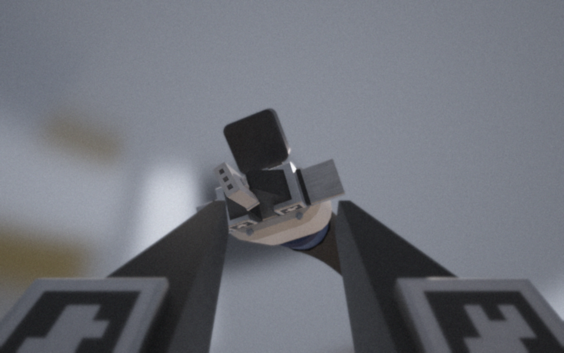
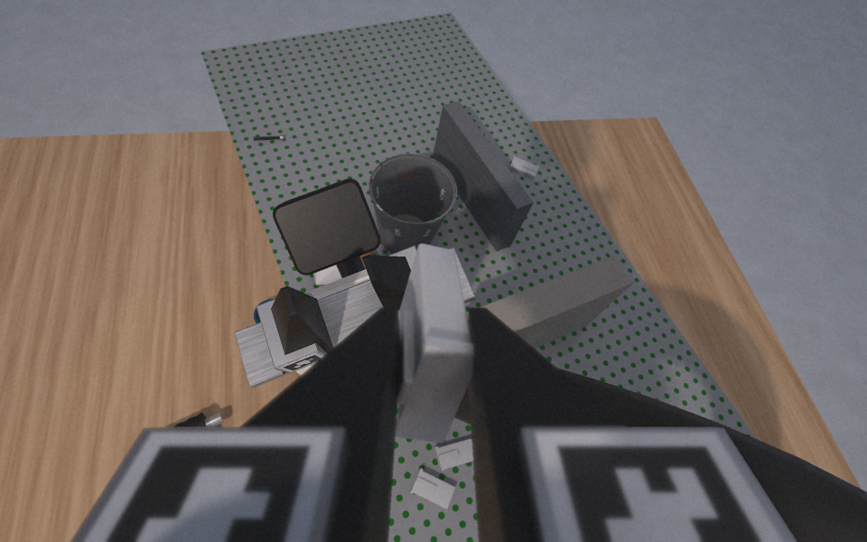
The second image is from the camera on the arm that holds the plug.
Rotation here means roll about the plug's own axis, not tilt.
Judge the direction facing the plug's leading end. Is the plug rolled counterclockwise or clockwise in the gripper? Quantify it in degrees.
counterclockwise, 15°
